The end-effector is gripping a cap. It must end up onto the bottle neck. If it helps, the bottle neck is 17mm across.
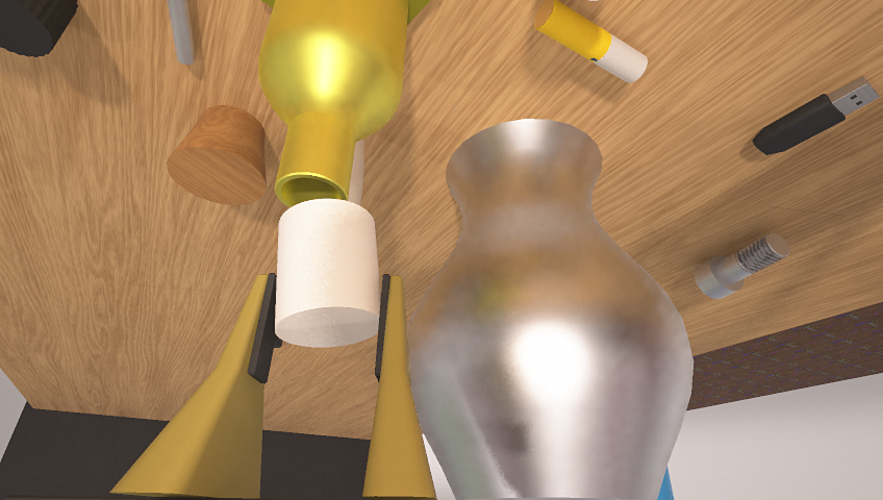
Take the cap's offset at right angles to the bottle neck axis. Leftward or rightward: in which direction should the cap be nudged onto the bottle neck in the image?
Leftward
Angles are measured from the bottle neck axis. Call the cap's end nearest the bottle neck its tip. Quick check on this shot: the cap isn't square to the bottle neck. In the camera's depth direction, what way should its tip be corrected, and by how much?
Toward the camera, 3°
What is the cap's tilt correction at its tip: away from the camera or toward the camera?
The tip needs 3° toward the camera.
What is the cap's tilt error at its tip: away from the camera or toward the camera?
The tip is off by 3° away from the camera.
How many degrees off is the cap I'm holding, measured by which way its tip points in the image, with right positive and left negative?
-8°
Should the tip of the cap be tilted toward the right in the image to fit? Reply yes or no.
yes
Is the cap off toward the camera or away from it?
away
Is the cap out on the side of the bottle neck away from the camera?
Yes
